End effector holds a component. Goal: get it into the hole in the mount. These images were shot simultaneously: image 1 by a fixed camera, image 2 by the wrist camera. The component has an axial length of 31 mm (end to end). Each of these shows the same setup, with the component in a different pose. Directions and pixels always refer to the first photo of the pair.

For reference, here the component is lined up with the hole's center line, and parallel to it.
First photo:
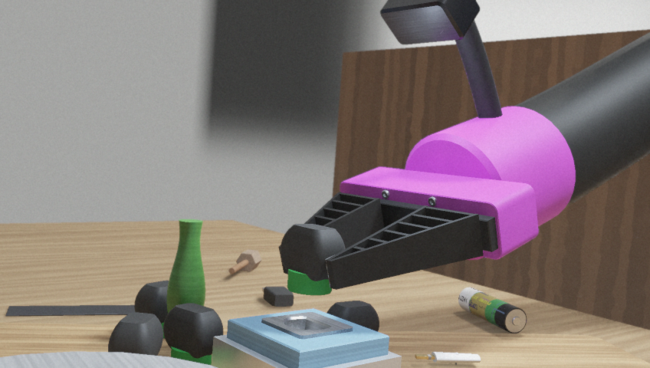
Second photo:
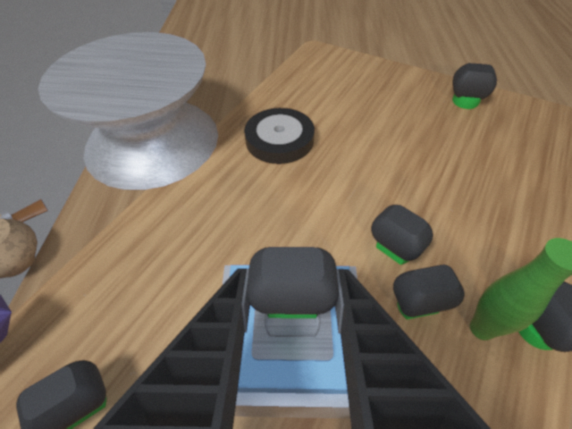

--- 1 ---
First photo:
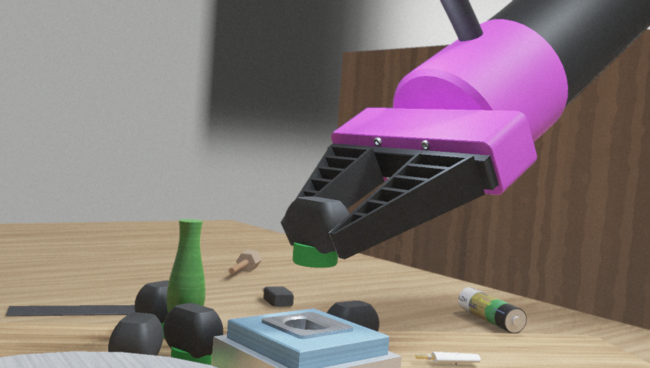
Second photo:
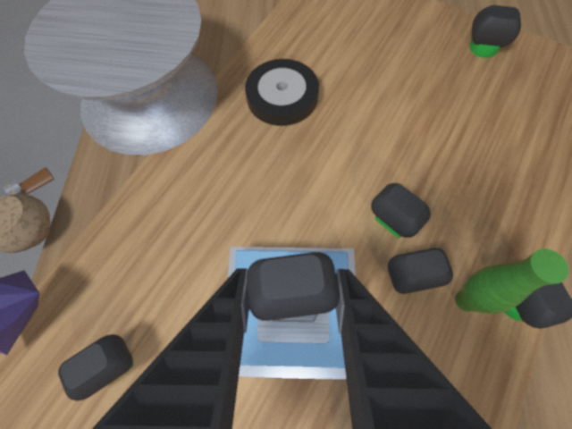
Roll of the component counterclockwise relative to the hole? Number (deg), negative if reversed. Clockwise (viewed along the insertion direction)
+8
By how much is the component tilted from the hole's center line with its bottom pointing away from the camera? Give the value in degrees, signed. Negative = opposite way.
+2
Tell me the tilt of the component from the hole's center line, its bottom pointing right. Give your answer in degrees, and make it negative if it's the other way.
+1
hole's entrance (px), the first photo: [307, 322]

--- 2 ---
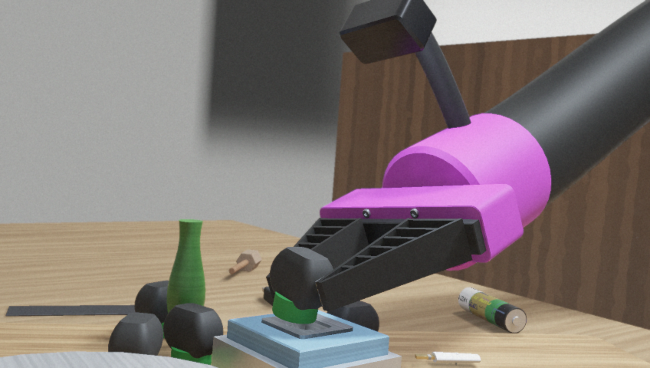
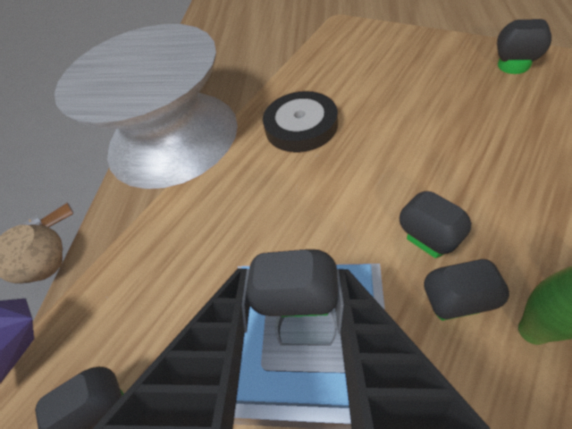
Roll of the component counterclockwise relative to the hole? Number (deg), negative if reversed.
-1
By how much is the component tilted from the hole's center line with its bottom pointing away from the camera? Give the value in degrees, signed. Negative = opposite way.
+4
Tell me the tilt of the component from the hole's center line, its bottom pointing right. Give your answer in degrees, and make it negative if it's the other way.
-7
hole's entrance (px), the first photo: [307, 322]

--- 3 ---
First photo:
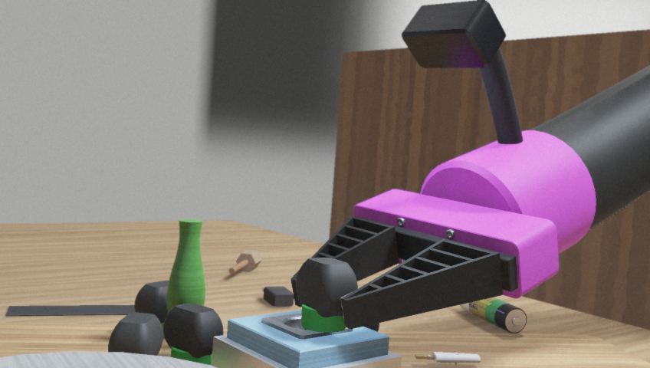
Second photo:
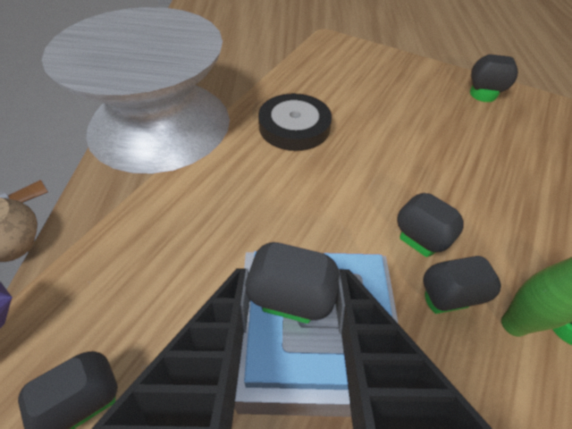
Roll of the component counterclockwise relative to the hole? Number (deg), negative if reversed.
-13
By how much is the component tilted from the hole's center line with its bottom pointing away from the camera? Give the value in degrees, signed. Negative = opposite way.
-2
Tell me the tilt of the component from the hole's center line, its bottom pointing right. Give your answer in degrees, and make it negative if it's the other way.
+2
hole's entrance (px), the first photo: [307, 322]

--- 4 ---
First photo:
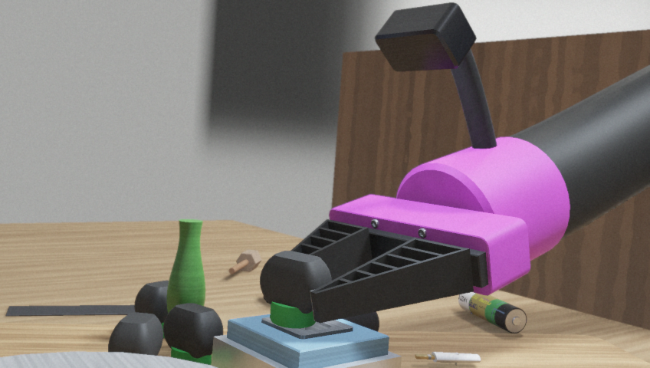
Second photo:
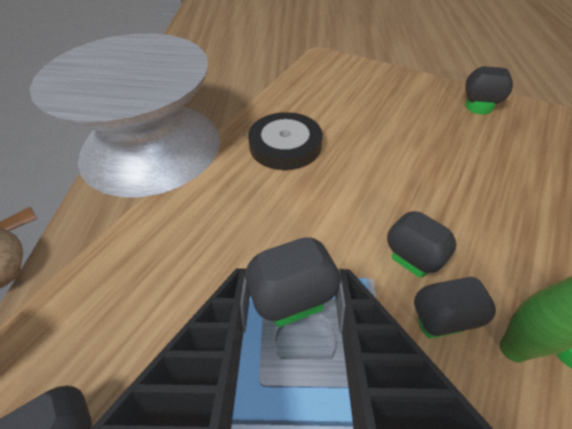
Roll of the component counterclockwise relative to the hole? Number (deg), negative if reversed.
+21
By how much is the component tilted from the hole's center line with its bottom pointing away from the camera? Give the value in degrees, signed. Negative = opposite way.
+5
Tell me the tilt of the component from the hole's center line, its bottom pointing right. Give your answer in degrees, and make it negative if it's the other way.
0
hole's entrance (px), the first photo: [307, 322]

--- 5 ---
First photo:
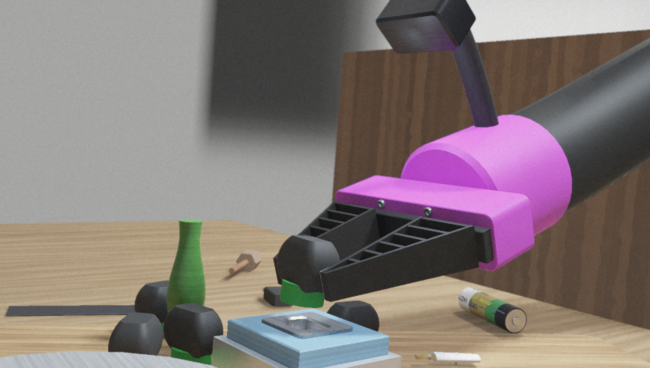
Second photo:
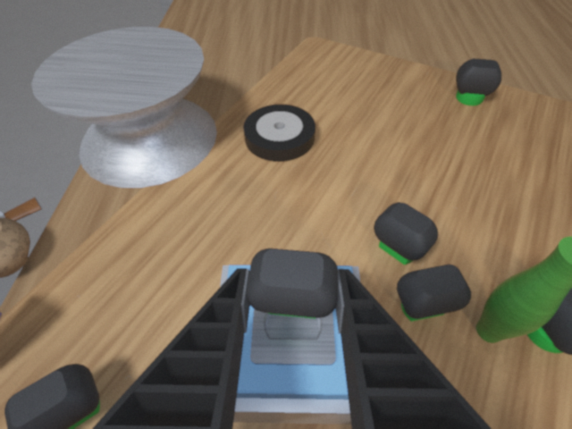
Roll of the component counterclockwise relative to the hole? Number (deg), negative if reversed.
-6
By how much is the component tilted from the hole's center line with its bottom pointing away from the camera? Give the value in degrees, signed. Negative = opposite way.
-2
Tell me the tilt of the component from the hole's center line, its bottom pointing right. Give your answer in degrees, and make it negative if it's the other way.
-4
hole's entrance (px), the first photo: [307, 322]
